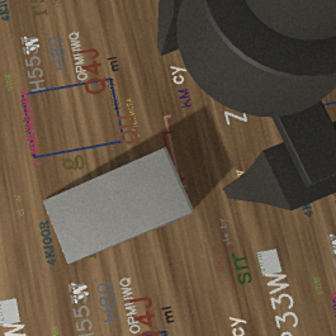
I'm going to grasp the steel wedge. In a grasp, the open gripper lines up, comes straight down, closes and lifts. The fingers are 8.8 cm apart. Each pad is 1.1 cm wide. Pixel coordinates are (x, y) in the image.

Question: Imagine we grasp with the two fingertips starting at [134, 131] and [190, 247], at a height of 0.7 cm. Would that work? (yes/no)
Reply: yes
